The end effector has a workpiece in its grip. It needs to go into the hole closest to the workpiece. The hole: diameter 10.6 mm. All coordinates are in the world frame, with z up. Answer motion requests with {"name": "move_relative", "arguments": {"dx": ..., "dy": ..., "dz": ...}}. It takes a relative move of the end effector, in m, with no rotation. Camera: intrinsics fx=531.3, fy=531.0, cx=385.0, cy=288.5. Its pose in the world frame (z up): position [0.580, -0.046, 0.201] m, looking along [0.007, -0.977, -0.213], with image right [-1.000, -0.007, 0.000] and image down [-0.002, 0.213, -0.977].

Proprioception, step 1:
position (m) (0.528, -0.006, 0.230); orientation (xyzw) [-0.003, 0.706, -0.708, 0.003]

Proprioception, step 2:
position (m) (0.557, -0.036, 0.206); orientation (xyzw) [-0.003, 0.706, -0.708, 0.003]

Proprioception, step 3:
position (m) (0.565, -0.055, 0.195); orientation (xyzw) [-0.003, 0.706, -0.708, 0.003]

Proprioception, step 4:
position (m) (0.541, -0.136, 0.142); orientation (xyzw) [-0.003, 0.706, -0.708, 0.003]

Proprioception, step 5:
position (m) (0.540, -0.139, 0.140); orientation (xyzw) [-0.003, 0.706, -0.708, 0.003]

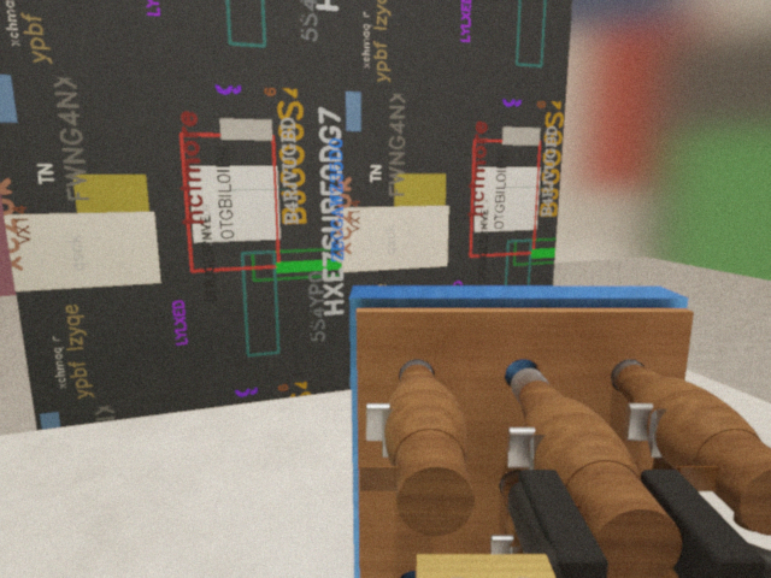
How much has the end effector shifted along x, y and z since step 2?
(-0.017, -0.103, -0.066)
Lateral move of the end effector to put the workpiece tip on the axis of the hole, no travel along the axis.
{"name": "move_relative", "arguments": {"dx": 0.000, "dy": 0.000, "dz": 0.000}}
